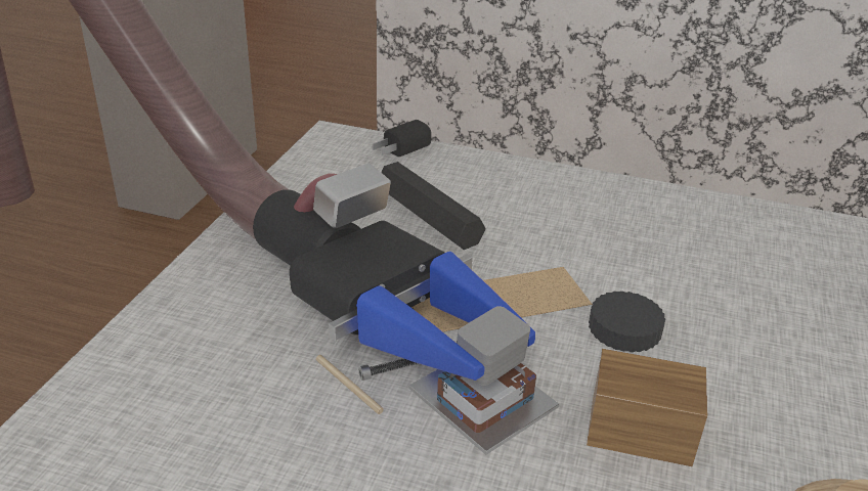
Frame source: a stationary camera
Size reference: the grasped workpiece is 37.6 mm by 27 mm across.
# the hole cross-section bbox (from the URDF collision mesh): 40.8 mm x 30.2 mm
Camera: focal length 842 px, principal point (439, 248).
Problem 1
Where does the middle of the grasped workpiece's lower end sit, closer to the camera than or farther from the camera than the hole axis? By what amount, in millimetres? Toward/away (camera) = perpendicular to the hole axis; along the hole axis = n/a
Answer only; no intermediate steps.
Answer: 0.3 mm closer
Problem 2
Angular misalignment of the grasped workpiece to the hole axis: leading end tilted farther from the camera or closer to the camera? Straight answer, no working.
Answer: farther
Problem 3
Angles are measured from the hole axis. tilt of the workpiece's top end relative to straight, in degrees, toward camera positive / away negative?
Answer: +4°
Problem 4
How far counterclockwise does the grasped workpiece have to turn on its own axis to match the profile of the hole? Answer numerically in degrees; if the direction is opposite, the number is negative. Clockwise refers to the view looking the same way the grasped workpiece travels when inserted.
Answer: -3
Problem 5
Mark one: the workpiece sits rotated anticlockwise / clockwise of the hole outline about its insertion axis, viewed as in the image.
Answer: anticlockwise
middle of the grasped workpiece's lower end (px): (489, 359)
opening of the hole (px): (487, 375)
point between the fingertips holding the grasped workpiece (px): (507, 356)
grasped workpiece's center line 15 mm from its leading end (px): (492, 341)
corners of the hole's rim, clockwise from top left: (445, 376), (494, 348), (529, 374), (479, 404)
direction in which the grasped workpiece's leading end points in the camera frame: [-0.08, 0.79, 0.61]
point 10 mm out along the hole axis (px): (488, 363)
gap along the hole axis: 12.9 mm
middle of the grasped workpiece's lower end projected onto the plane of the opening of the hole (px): (488, 376)
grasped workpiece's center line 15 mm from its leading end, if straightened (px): (491, 340)
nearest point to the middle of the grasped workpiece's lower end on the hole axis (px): (489, 359)
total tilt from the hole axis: 5°
